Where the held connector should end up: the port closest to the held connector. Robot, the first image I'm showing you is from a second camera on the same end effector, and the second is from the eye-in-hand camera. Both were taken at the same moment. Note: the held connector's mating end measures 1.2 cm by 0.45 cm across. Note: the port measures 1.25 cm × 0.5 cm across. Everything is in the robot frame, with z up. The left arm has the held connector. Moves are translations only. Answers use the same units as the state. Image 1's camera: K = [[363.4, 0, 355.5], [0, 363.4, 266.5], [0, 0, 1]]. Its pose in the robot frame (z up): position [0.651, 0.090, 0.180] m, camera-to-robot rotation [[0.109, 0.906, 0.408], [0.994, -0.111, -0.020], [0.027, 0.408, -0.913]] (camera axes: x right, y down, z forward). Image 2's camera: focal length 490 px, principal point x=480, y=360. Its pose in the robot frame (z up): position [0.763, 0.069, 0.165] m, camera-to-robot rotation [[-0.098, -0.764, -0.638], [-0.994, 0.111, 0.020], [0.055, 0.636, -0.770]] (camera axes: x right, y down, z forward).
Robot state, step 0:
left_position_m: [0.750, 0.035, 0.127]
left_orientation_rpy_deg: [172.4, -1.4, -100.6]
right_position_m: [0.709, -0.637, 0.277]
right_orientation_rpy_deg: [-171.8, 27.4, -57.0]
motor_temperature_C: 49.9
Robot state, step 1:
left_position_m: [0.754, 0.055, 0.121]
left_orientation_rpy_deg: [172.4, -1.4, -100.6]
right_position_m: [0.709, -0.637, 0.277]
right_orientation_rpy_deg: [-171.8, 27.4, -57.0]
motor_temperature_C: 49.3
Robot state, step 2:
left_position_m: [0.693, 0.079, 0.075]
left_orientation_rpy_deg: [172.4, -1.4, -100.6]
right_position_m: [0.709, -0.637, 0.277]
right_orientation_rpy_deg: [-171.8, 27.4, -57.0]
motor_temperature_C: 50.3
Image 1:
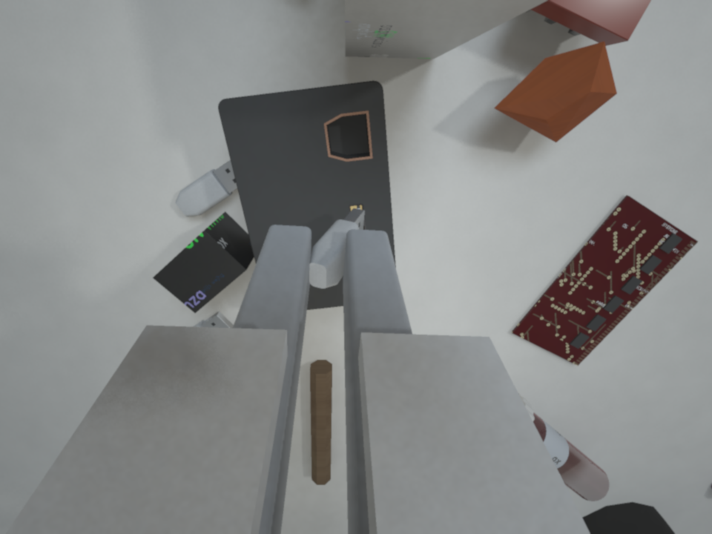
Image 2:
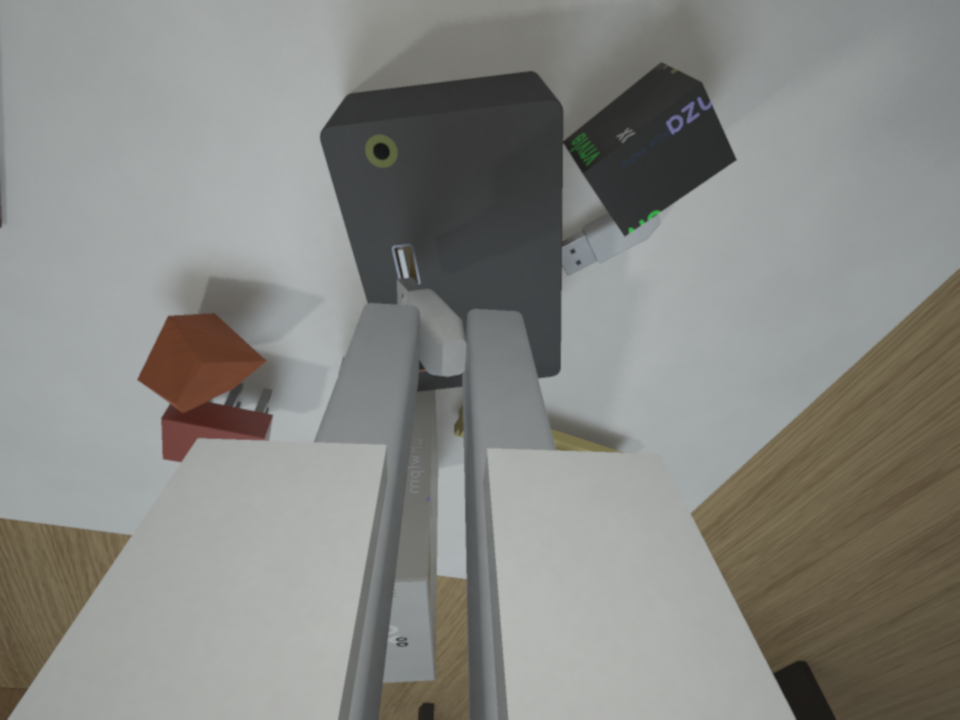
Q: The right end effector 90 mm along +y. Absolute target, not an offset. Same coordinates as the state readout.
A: [0.709, -0.547, 0.277]
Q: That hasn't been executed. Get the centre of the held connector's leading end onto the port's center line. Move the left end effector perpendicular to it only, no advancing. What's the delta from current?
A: [0.003, 0.000, 0.000]
